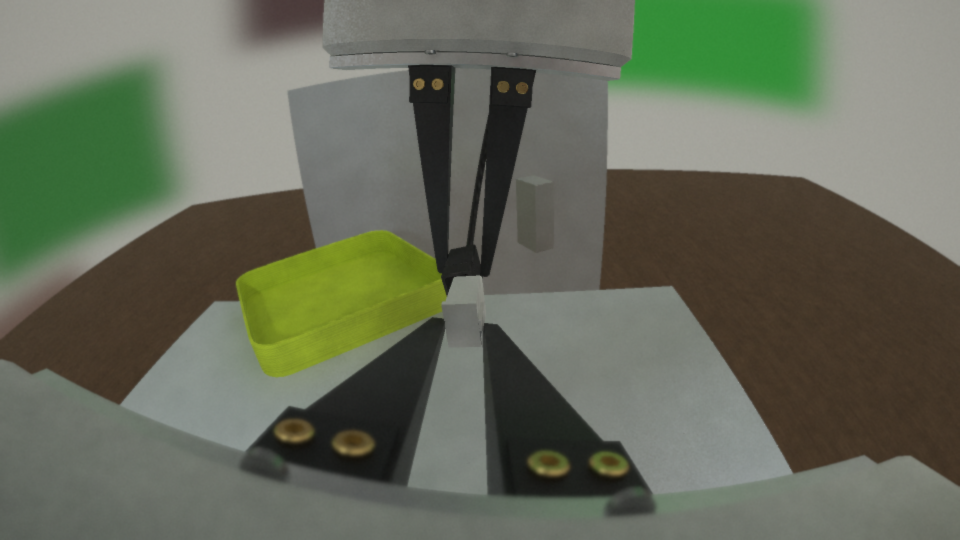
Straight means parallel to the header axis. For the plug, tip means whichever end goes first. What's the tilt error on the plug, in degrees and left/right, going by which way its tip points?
2° right
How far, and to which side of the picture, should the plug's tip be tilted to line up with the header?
2° to the left
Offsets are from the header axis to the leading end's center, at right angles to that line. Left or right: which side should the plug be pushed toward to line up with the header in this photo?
left
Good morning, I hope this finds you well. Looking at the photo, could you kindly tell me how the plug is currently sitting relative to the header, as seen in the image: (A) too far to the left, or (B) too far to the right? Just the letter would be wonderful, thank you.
B
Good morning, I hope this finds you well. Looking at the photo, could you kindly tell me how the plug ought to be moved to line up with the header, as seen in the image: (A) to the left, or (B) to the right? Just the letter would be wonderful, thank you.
A
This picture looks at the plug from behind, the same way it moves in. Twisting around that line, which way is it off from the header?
Clockwise.
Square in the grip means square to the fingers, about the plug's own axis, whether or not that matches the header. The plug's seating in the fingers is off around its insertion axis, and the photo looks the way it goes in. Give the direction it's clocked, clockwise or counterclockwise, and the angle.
counterclockwise, 12°
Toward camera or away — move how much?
14.1 mm away from the camera.
